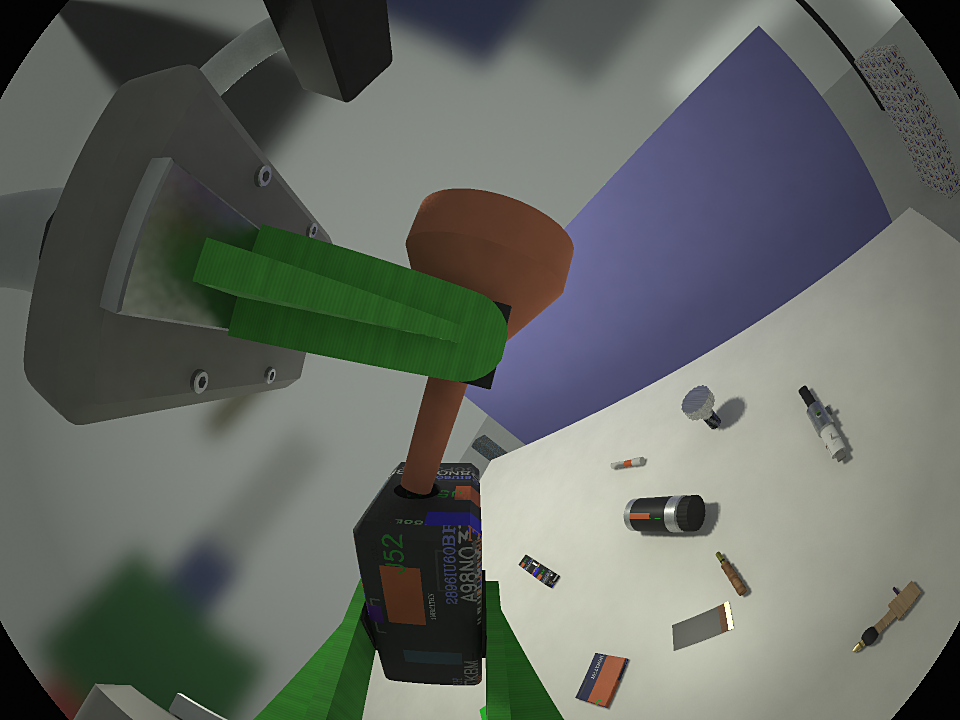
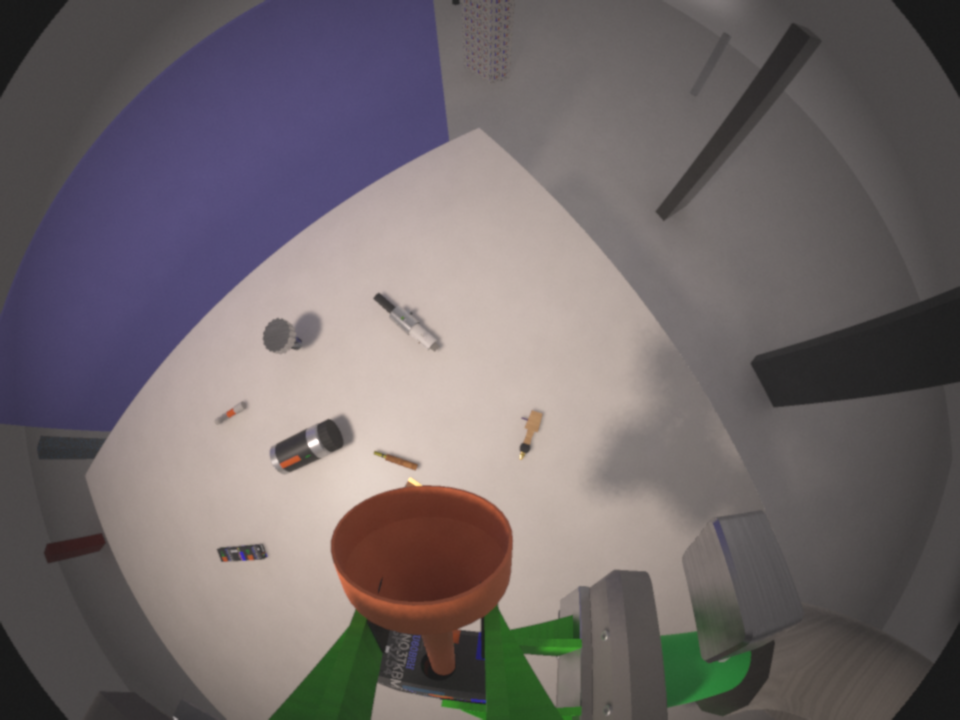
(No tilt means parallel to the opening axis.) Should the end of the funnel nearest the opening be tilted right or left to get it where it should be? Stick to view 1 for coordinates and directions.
right
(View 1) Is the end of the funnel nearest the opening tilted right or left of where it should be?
left
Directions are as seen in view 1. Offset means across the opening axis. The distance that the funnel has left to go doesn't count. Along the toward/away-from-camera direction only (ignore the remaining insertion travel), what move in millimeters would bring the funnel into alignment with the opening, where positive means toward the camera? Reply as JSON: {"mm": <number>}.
{"mm": -2}
